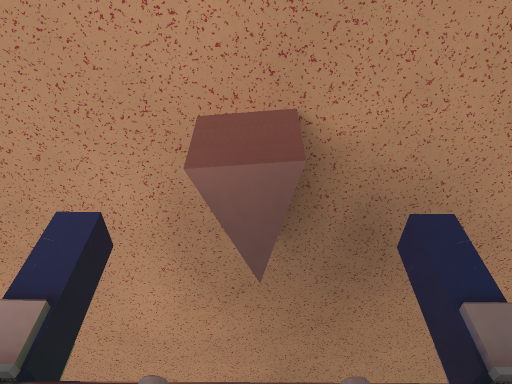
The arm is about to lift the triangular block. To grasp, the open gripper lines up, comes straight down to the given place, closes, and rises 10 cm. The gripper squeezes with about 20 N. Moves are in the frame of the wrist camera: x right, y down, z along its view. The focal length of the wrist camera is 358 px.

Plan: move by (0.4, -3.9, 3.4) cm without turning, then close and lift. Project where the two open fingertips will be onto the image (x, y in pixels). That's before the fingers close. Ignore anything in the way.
(154, 123) and (378, 124)

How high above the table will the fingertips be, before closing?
1.8 cm

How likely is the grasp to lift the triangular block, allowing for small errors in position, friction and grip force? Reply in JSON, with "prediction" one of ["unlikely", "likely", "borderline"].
{"prediction": "borderline"}

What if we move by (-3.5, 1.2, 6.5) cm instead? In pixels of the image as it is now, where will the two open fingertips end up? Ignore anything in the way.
(92, 237) and (277, 238)

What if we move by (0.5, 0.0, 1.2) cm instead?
(136, 222) and (401, 224)

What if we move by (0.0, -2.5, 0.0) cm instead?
(108, 145) and (401, 147)

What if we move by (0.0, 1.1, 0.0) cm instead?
(108, 262) and (401, 263)

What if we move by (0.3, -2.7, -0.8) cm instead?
(110, 137) and (424, 139)

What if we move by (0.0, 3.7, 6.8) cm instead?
(165, 287) and (347, 289)

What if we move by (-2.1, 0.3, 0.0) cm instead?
(42, 236) and (334, 238)
